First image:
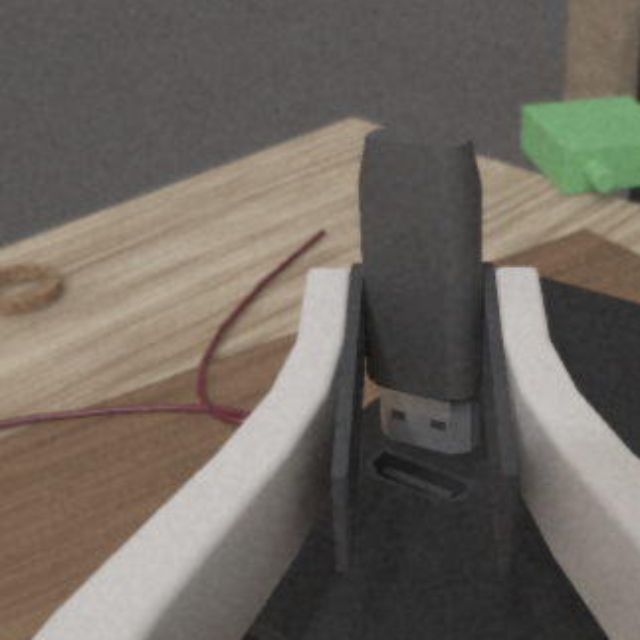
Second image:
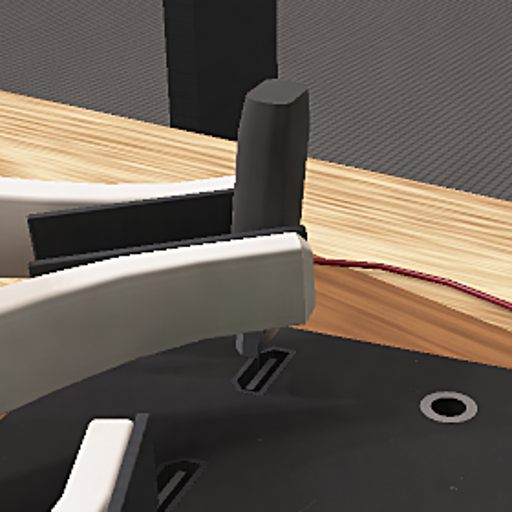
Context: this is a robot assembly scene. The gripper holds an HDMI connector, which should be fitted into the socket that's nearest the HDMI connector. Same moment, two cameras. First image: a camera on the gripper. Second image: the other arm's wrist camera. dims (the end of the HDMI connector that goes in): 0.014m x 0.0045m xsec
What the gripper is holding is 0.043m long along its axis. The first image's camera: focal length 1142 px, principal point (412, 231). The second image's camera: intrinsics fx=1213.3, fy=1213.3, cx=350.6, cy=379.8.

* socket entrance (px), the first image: (416, 477)
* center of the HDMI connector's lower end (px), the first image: (426, 439)
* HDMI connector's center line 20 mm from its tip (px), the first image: (422, 307)
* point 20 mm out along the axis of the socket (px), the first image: (414, 356)
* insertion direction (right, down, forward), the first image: [0.02, 0.90, 0.43]
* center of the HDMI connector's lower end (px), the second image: (257, 339)
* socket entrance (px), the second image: (261, 369)
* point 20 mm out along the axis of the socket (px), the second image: (259, 266)
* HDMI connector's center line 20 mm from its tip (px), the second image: (266, 231)
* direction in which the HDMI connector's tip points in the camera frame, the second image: [-0.11, 0.87, 0.49]
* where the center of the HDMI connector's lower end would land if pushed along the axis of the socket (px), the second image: (258, 374)
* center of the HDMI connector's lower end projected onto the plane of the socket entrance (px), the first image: (427, 480)

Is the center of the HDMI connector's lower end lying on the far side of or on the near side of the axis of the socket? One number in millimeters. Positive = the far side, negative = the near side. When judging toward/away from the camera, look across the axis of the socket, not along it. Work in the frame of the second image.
-1.5

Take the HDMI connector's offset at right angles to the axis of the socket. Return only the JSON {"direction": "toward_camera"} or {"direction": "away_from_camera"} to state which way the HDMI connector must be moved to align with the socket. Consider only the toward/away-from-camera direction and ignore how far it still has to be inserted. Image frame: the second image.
{"direction": "away_from_camera"}

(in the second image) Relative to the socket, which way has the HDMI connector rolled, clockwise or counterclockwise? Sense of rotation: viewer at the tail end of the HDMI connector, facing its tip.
counterclockwise

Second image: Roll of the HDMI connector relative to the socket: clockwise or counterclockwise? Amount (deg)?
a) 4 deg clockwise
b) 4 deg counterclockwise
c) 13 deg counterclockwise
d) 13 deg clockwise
b

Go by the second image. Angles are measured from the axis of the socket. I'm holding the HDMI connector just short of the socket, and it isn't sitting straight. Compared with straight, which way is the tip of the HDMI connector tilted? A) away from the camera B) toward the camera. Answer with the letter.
B

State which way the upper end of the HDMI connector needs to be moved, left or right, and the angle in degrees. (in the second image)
Left, 5 degrees

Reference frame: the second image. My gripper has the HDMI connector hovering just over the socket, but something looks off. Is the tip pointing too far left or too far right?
Too far left.

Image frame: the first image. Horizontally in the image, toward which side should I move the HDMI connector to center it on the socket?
The left.

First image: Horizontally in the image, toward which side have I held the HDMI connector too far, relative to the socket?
The right.

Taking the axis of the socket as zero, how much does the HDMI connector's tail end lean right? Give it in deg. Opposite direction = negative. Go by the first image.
-1

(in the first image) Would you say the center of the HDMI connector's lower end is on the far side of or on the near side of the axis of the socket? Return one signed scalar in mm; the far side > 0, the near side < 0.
-0.7

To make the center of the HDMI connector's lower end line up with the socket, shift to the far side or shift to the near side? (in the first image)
far side

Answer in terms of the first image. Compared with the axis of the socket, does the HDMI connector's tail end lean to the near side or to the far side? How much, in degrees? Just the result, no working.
5 deg to the far side

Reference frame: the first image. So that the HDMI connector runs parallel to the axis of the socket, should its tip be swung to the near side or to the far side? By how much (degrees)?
5 deg to the far side
